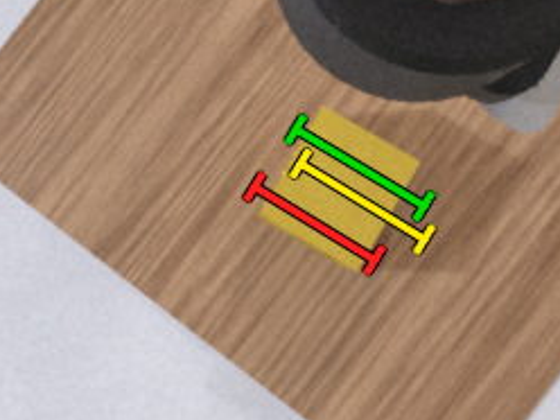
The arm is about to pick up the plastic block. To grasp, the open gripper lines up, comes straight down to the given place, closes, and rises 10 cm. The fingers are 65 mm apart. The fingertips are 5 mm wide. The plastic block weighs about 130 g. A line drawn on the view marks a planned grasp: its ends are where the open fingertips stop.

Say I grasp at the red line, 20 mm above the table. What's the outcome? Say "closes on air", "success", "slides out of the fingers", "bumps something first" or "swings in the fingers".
success
